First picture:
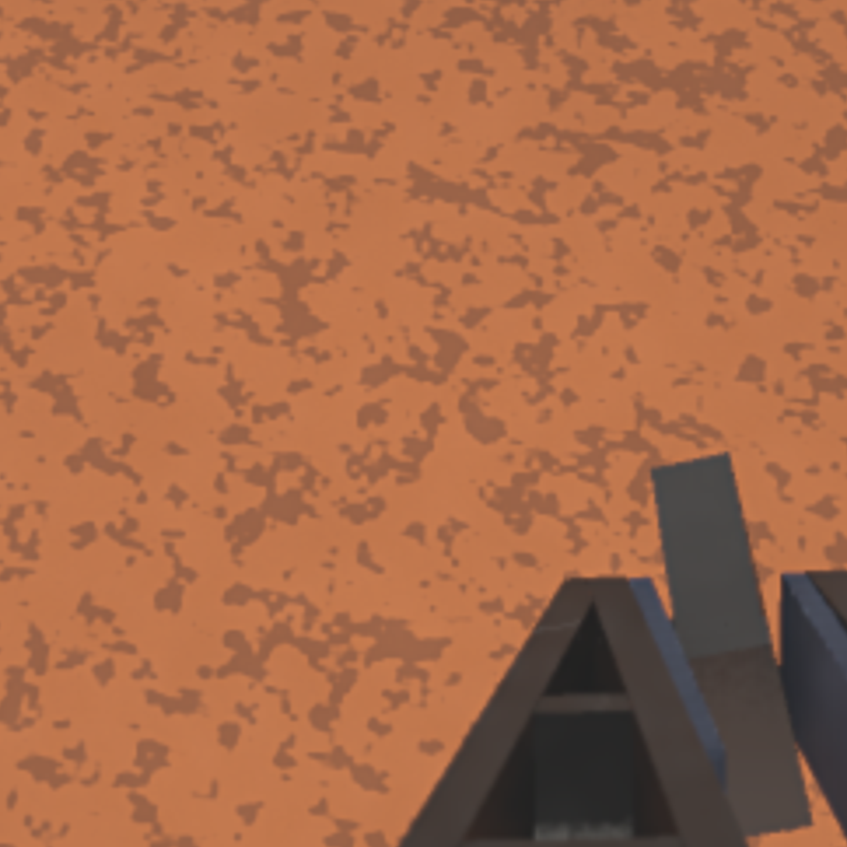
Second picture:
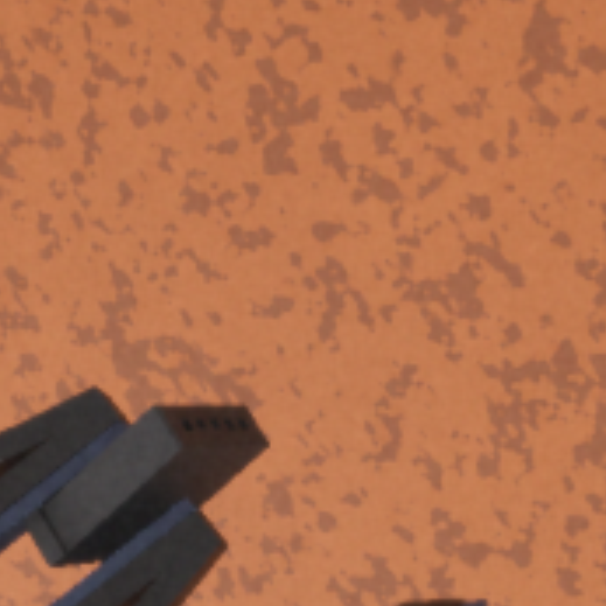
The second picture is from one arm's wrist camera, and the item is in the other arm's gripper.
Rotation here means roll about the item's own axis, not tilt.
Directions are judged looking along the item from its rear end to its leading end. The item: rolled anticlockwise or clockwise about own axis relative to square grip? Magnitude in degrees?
14 degrees anticlockwise
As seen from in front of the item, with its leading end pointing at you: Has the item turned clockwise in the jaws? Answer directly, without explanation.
yes
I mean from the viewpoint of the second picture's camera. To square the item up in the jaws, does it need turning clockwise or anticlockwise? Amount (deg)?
14 degrees anticlockwise
